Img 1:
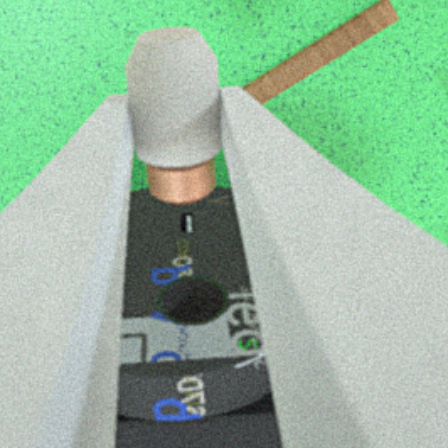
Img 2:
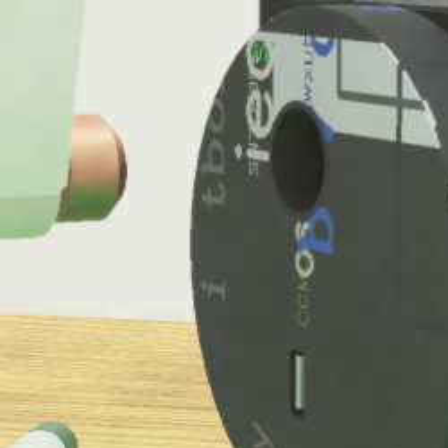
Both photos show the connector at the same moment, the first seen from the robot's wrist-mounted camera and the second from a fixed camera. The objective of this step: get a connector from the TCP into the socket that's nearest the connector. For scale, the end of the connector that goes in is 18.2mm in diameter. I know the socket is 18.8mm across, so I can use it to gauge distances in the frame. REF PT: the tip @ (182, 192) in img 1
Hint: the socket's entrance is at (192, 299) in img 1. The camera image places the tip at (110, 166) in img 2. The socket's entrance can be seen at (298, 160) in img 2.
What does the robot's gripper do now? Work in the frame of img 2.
It's lined up and straight, so push it straight in.
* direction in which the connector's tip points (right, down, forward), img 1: [0.10, 0.92, 0.38]
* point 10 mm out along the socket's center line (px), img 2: (248, 162)
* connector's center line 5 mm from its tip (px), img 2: (83, 167)
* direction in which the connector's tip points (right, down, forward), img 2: [0.81, -0.10, 0.58]
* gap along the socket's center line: 36.6 mm
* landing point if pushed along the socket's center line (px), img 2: (298, 159)
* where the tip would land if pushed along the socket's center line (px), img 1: (192, 299)
